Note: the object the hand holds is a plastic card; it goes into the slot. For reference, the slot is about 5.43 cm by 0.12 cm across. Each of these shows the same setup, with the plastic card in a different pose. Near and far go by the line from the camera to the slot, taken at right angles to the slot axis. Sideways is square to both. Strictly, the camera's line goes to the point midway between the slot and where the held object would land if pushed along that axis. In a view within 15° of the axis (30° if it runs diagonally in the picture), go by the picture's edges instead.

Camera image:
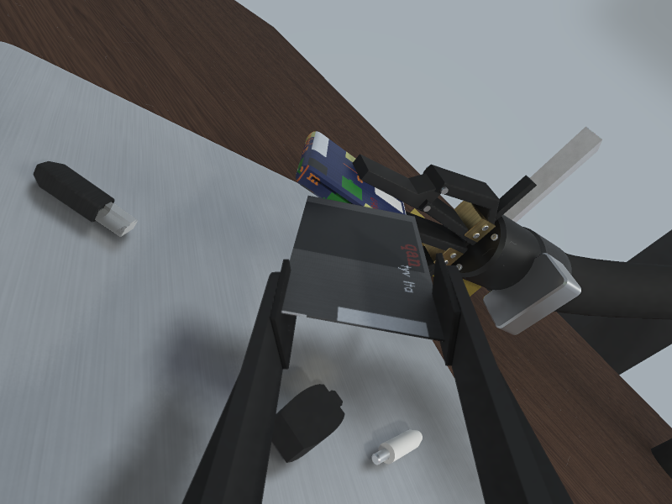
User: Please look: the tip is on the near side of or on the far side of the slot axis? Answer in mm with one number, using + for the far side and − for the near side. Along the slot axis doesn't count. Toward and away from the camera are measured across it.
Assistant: -3
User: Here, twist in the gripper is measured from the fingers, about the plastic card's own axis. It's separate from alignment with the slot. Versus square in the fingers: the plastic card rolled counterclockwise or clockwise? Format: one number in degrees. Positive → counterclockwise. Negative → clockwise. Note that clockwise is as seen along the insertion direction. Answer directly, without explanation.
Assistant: -15
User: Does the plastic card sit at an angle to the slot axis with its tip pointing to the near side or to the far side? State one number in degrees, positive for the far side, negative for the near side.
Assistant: 3
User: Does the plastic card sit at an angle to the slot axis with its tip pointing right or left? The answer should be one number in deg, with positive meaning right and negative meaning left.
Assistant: 1

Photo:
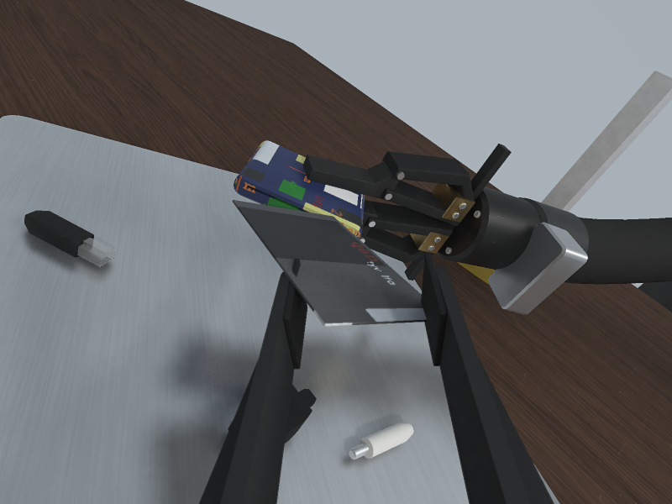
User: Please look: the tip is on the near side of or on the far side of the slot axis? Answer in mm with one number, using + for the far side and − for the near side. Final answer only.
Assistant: -7
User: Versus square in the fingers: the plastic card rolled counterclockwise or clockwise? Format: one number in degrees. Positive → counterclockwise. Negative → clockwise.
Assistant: -28
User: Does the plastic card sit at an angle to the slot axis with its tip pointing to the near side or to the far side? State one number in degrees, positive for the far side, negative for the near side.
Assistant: 15
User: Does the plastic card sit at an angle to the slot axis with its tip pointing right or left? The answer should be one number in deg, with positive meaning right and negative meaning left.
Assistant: -31

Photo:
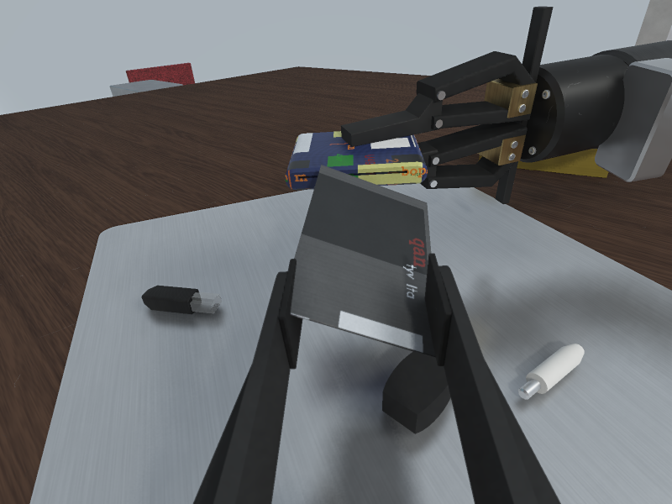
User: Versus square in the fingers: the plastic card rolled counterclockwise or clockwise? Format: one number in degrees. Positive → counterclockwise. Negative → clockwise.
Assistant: -23
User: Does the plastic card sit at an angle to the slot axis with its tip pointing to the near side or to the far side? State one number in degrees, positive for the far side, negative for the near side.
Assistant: -6
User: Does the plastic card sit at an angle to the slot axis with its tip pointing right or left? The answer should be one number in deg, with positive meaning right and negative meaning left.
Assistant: 6

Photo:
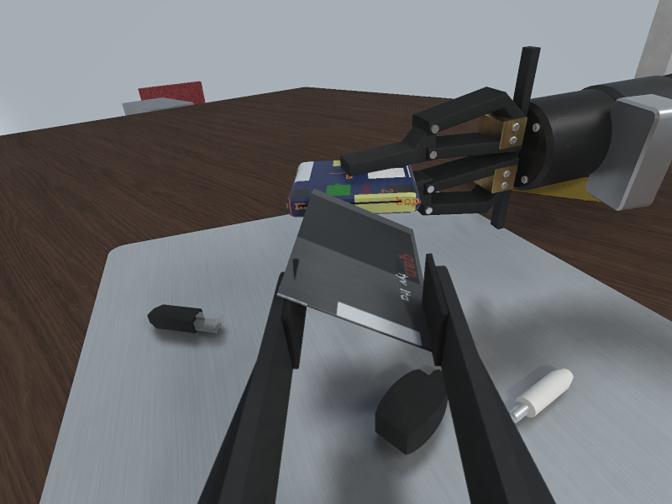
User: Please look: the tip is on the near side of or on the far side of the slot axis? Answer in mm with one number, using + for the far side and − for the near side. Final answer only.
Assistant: -3
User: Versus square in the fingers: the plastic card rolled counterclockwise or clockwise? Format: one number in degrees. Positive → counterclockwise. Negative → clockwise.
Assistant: -26
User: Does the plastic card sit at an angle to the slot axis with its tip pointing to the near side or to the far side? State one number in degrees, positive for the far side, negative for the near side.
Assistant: 4
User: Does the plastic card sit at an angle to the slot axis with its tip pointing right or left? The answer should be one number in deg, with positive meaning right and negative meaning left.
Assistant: 2

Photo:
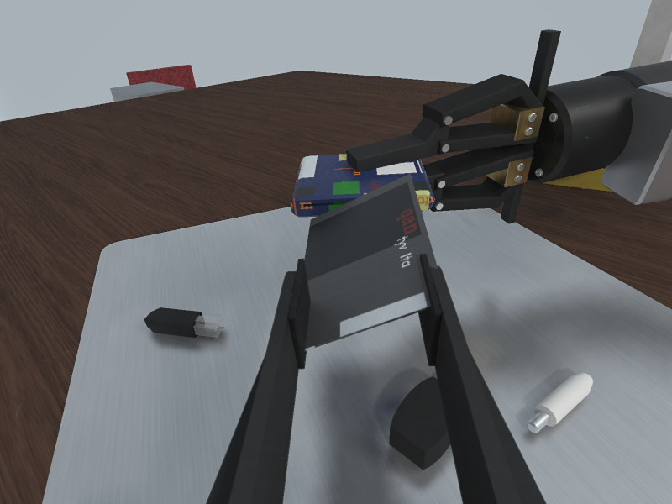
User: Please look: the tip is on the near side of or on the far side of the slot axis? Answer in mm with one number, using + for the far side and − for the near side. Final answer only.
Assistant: -3
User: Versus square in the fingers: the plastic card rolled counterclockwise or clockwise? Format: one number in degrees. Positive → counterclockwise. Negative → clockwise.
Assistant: 25
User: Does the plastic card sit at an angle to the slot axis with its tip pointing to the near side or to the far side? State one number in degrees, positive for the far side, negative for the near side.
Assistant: 0
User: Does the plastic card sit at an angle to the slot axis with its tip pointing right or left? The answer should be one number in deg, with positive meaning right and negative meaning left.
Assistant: 0

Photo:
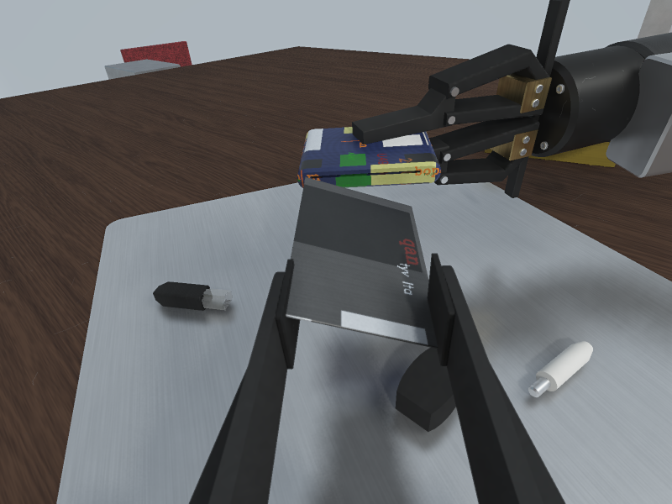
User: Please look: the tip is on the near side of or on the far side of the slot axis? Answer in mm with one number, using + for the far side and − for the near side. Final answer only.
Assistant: 4
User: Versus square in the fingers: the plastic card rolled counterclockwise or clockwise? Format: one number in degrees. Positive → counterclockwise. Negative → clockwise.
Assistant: -21
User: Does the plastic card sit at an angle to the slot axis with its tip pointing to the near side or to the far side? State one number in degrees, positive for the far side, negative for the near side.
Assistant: 0
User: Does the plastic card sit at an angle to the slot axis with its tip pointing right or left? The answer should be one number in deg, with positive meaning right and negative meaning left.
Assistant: 0

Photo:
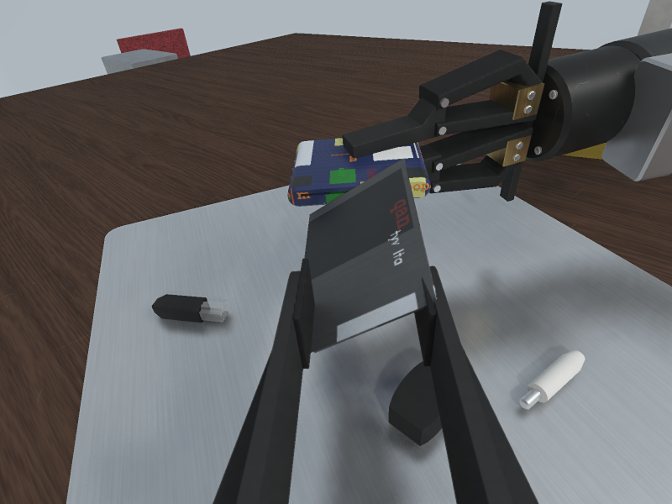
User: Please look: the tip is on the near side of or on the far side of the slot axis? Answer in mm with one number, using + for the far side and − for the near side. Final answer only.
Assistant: -5
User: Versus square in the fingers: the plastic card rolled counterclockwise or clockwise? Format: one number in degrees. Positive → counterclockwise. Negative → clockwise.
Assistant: 32
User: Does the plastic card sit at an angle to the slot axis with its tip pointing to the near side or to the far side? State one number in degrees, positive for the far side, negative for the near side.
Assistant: 0
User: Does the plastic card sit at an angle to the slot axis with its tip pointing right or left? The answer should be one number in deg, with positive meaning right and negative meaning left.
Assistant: 0
